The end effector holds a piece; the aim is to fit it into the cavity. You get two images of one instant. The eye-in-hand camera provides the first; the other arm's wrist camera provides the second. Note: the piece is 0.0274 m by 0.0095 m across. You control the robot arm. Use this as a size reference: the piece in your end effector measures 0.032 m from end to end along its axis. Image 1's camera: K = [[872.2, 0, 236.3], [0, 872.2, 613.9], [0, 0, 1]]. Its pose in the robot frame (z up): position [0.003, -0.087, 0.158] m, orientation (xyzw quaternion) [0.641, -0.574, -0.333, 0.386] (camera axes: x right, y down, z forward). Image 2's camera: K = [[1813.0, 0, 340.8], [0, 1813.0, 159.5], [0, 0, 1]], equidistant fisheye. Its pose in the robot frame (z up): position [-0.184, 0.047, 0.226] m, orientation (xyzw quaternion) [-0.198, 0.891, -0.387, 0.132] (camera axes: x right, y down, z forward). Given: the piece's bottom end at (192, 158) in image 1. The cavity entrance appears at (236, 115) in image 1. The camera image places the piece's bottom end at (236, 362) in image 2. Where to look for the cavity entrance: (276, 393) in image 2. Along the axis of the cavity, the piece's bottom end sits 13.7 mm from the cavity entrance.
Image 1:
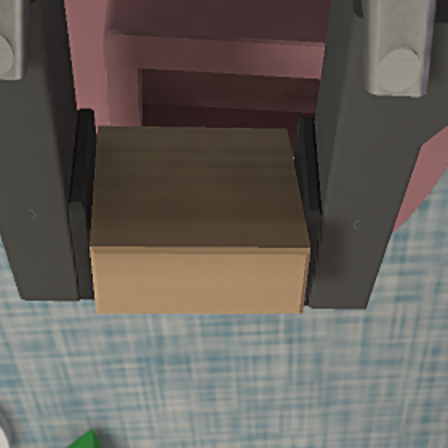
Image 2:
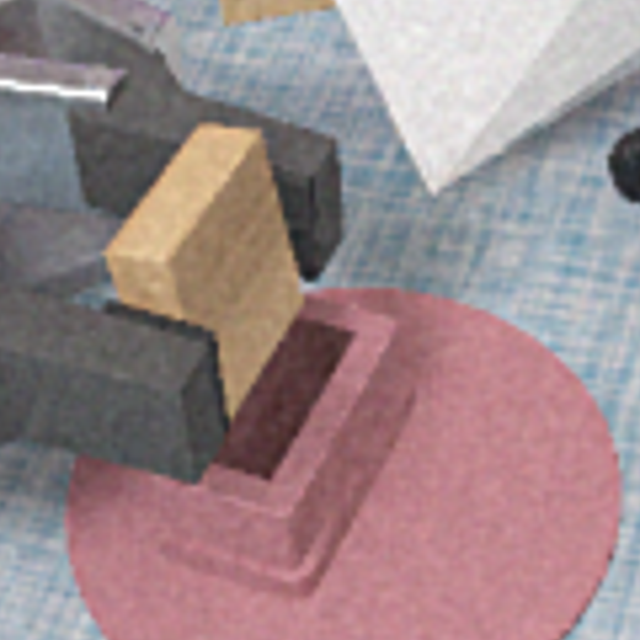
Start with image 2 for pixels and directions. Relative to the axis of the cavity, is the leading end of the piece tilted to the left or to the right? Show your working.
Leading end at (236, 362)
30 mm back along its center line: (186, 198)
If it were straight, that would be at (208, 209)
The difference has a component of 19.5 px to the left
At about 7.61 px/mm, that's 19.5 / 7.61 = 2.6 mm
Its back end leans asin(2.6 / 30) = 5° that way, so its leading end points to the right
Final answer: right
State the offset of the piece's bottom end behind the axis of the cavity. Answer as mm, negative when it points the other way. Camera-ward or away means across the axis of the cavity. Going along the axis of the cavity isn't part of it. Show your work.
Image 2: leading end at (236, 362), cavity at (276, 393)
Image 1: leading end at (192, 158), cavity at (236, 115)
Let g be the gap along the axis, d the offset away from image 2's camera, and s the offset to the right in image 2
s ≈ -5.0 mm
In image 2 it looks 5.3 mm out along the axis: 0.66 g + 0.75 d + 0.01 s = 5.3
In image 1 it looks 5.4 mm out along the axis: 0.52 g - 0.4 d + 0.75 s = 5.4
Solving: g = 13.8 mm, d = -5.0 mm
Final answer: -5.0
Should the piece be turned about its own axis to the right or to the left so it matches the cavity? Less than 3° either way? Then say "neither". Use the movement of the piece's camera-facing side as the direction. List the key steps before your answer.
Across its leading end, its midline runs from (211, 357) to (262, 366)
Matched to the cavity, that would run from (211, 357) to (261, 367)
So it's rolled about 1° to the right
Final answer: neither
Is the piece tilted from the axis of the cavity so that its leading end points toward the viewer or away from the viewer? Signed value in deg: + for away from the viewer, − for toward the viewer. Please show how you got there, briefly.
If it were straight, the piece would be seen about 42° from end-on
It's seen about 48° from end-on
Its back end leans 48 - 42 = 6° away from the viewer, so its leading end points toward the viewer
Final answer: -6
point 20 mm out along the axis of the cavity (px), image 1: (238, 196)
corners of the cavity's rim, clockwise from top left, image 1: (137, 68), (339, 80), (326, 158), (140, 148)
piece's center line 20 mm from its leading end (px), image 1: (197, 232)
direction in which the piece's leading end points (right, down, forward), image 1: [-0.06, -0.81, 0.59]
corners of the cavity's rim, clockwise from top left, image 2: (282, 311), (357, 332), (270, 481), (191, 456)
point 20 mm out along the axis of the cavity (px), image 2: (261, 301)
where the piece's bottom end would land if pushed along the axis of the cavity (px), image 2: (247, 423)
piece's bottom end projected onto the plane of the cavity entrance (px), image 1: (193, 103)
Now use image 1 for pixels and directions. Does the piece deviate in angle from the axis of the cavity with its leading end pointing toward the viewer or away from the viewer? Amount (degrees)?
7° away
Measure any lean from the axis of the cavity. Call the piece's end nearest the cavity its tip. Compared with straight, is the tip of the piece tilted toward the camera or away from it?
The tip is tilted 7° away from the camera.
